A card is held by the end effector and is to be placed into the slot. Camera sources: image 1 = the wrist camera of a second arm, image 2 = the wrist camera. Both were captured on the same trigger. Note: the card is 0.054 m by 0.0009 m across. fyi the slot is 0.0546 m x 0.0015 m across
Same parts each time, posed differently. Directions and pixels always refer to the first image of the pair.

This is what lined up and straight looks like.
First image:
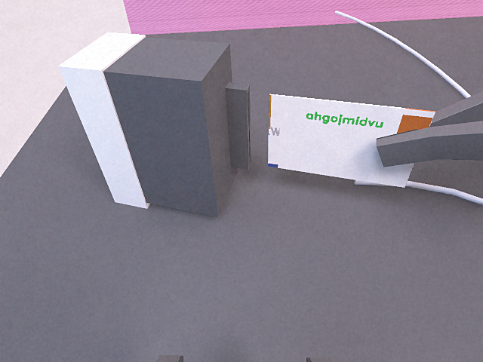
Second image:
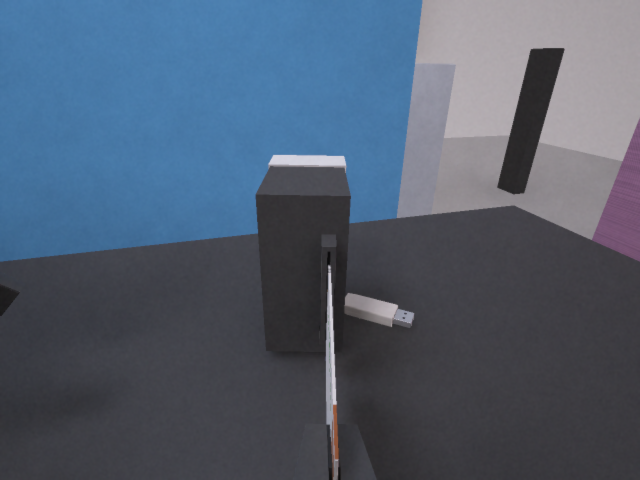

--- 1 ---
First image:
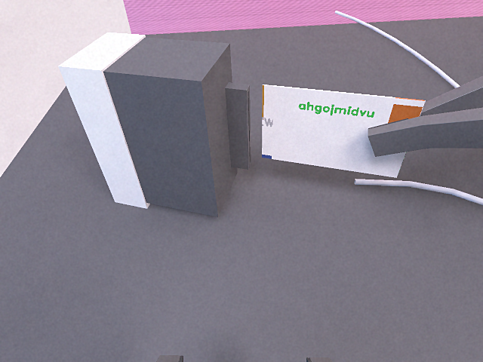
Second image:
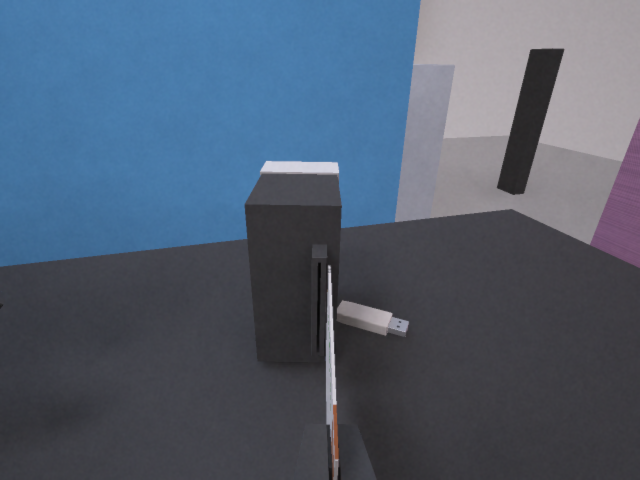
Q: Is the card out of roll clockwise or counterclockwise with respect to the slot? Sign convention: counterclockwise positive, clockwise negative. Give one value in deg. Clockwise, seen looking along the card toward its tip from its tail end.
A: 0

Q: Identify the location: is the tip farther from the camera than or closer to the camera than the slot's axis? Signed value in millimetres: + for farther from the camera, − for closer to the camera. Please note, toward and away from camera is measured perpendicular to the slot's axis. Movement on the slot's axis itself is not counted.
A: 1.8

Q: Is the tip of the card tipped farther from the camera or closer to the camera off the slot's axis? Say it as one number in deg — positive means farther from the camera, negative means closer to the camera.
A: 0

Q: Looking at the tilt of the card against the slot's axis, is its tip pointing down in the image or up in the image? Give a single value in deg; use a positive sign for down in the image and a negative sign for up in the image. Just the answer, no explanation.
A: 0

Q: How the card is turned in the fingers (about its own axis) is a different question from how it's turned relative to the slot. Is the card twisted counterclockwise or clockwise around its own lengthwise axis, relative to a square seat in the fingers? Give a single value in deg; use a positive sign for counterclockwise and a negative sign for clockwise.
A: 0
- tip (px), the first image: (262, 124)
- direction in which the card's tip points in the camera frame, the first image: [-0.96, -0.16, 0.24]

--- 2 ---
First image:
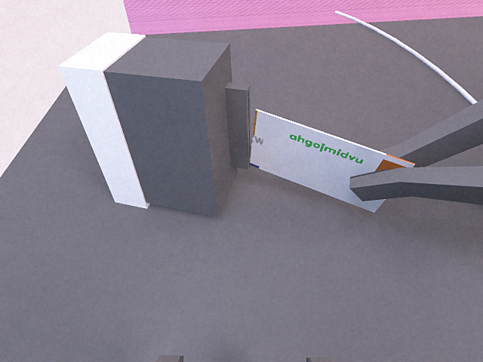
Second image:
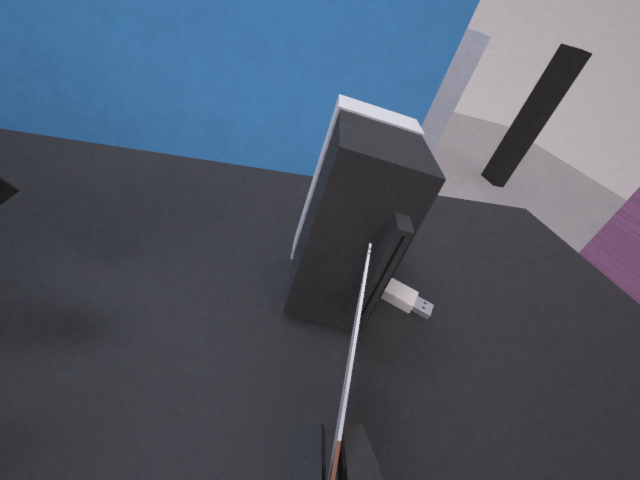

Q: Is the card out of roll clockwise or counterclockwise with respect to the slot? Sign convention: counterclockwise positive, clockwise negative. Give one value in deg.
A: 13

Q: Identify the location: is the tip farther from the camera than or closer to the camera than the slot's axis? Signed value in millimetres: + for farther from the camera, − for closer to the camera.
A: -5.6

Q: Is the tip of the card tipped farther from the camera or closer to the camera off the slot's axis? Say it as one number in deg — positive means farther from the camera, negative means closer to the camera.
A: -1

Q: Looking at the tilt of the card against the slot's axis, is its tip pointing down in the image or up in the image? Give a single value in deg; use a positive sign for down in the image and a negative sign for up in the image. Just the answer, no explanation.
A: -12

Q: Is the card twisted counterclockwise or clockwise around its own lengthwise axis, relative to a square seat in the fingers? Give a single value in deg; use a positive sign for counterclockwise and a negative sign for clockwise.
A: -2
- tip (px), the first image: (252, 139)
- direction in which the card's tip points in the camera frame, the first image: [-0.91, -0.36, 0.20]
